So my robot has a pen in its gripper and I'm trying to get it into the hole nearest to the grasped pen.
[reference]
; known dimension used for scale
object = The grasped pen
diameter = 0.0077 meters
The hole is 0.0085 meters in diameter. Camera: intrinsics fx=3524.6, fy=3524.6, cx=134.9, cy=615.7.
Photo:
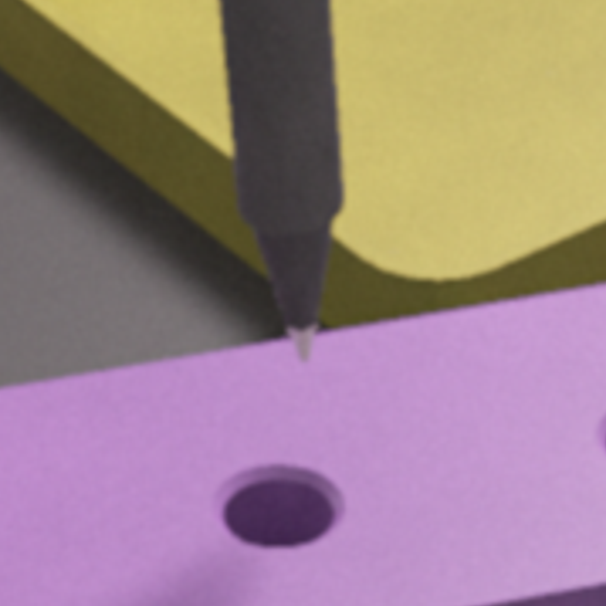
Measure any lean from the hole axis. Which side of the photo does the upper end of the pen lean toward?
The left.

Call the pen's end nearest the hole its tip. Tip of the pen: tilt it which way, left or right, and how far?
4° to the left

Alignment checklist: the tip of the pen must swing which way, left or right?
left

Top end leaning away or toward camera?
toward

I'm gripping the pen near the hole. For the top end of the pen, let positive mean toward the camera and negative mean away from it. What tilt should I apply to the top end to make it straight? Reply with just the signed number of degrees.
-4

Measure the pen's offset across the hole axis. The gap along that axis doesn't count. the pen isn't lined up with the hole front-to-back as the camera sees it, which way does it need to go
forward, toward the camera

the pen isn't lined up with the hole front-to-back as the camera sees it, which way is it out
back, away from the camera

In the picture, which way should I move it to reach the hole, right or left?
left

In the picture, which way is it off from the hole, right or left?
right
